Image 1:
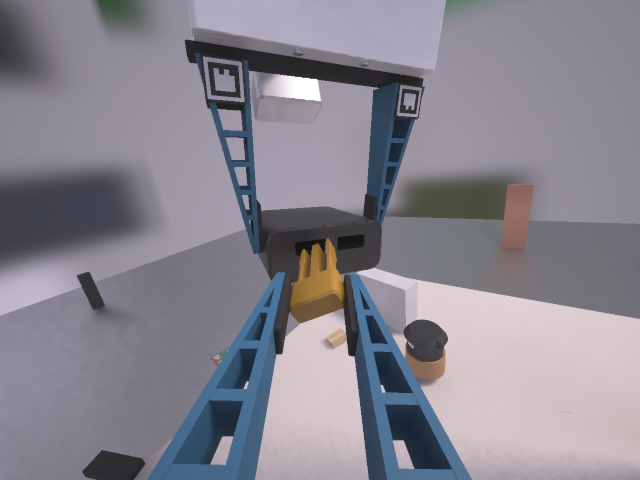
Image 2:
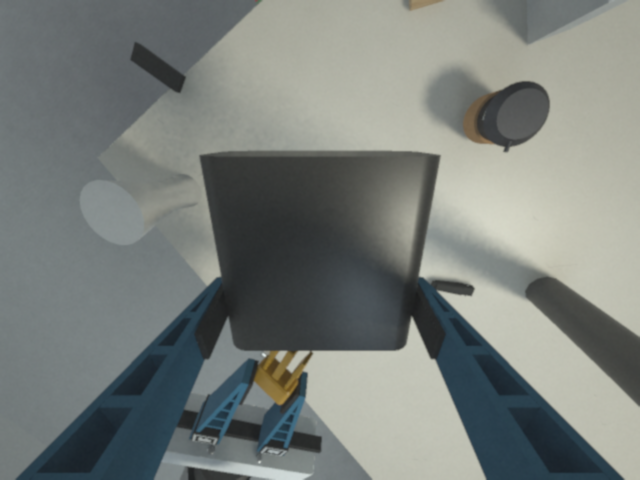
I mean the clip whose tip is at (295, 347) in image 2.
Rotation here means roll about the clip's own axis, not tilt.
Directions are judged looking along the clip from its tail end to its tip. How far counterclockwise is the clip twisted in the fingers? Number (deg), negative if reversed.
+29
